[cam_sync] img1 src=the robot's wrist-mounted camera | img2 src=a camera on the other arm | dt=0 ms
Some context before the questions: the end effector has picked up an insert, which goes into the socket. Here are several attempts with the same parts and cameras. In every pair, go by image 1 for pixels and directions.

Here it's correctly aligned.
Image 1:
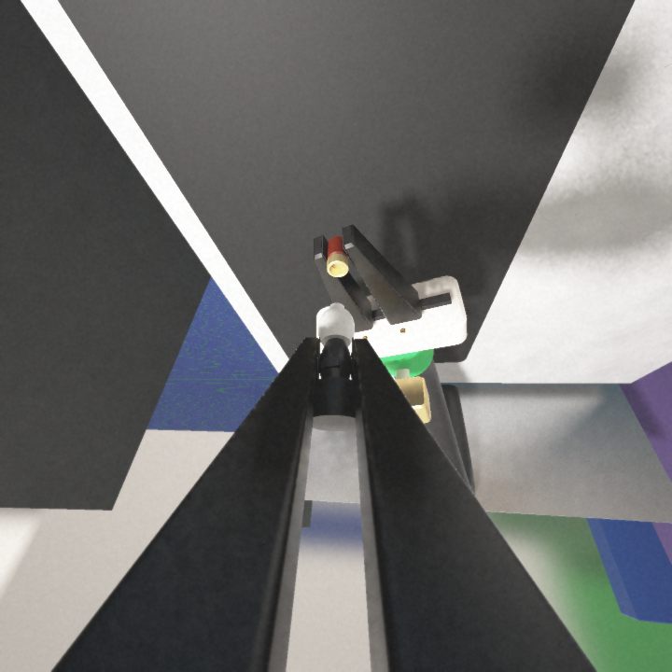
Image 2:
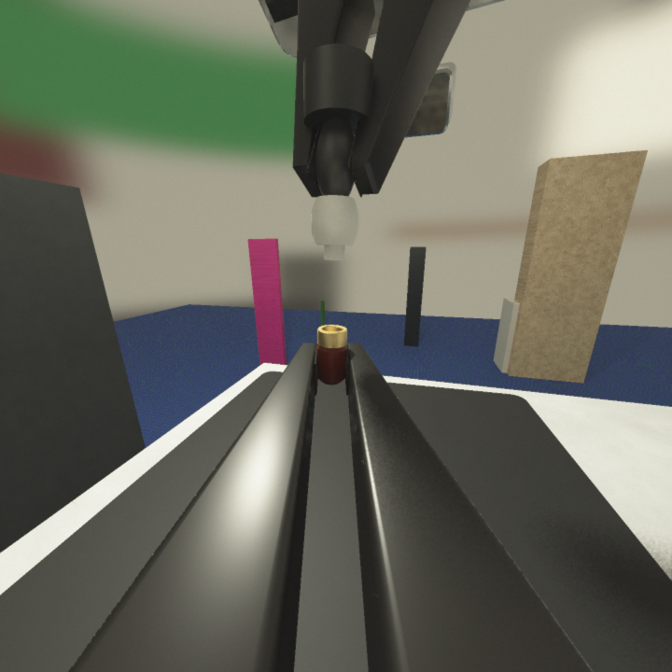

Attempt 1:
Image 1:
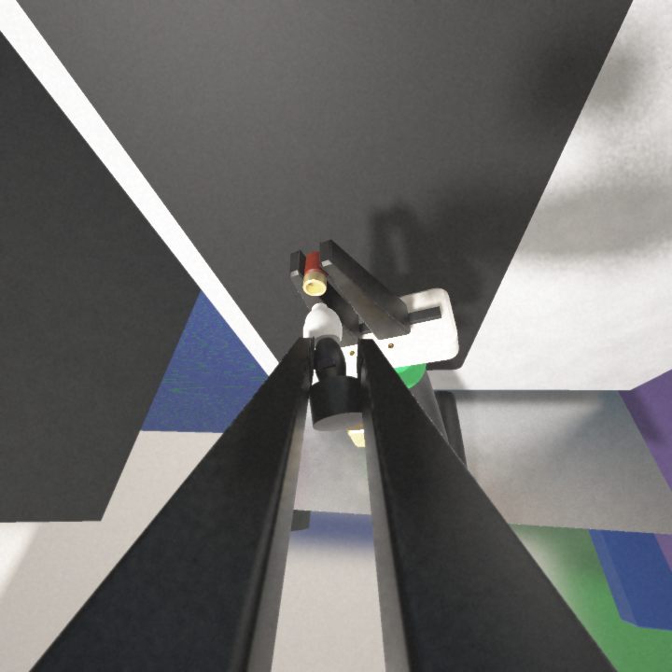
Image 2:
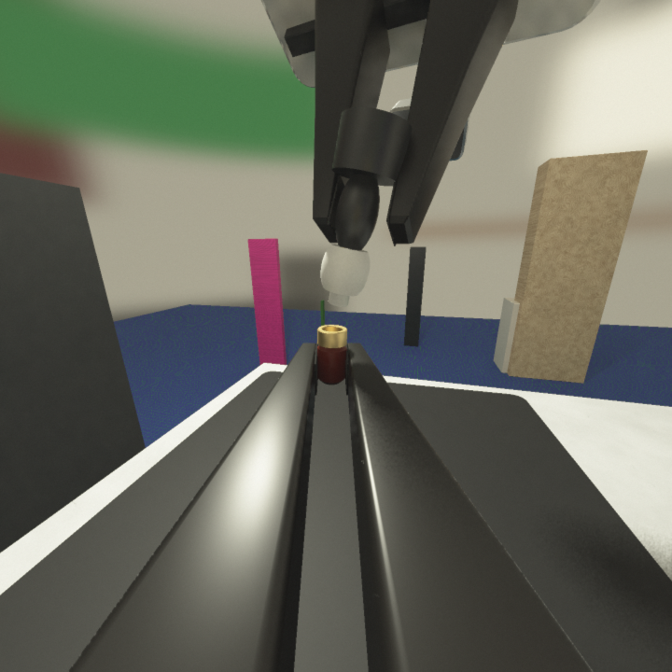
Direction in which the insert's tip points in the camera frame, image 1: [-0.18, -0.82, 0.54]

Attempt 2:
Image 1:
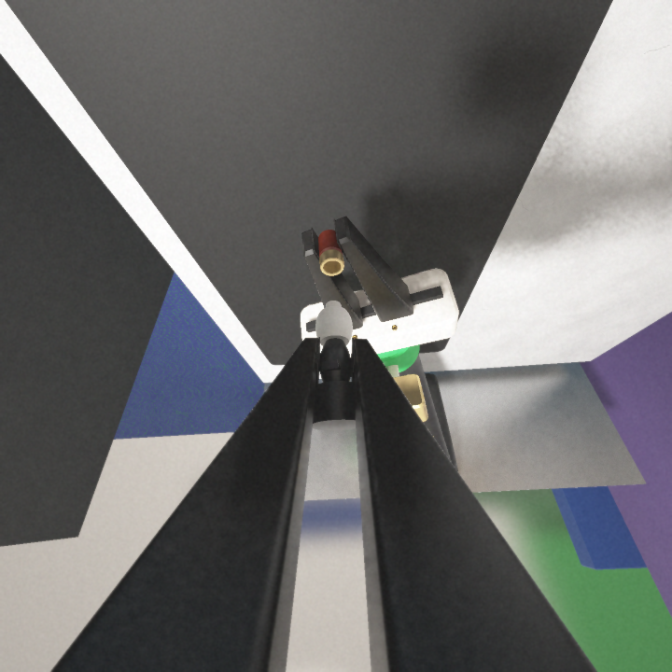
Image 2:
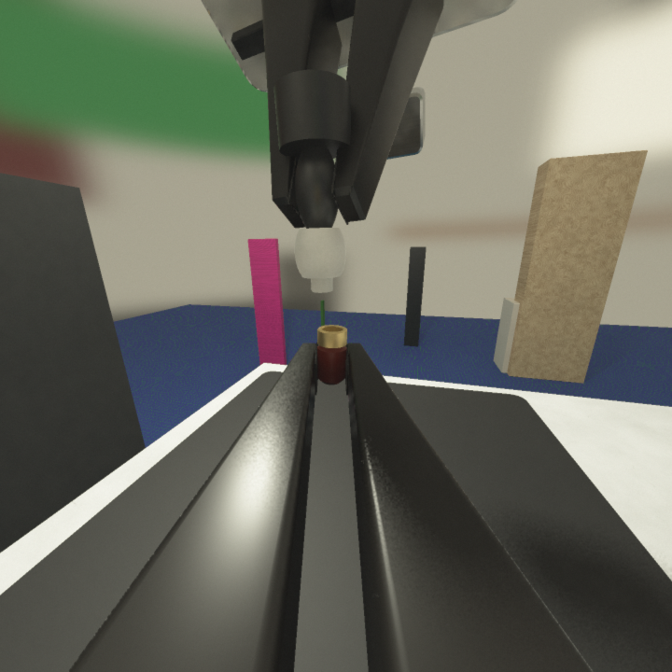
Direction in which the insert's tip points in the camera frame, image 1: [-0.04, -0.88, 0.48]
